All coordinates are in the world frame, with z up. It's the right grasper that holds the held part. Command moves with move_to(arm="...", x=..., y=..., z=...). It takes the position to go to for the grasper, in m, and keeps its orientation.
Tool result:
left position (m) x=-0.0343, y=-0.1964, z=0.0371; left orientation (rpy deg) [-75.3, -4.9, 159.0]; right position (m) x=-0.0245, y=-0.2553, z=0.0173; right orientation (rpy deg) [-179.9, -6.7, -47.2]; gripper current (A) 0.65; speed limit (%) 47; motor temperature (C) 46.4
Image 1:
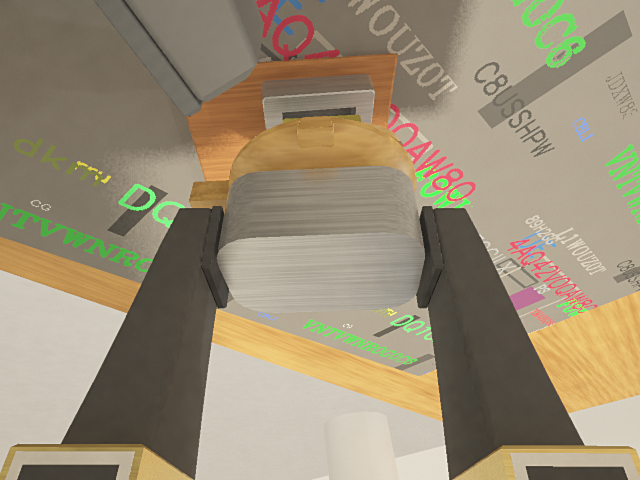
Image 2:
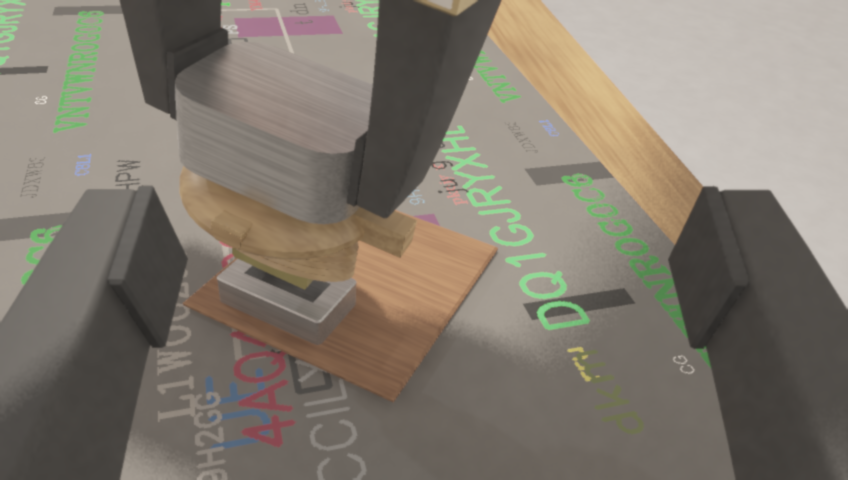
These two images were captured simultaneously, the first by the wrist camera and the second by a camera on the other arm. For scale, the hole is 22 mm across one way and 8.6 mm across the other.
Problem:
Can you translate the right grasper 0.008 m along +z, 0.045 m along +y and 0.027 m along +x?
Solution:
move_to(arm="right", x=0.0025, y=-0.2103, z=0.0253)
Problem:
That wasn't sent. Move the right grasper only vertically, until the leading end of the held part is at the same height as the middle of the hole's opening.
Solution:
move_to(arm="right", x=-0.0245, y=-0.2553, z=0.0095)
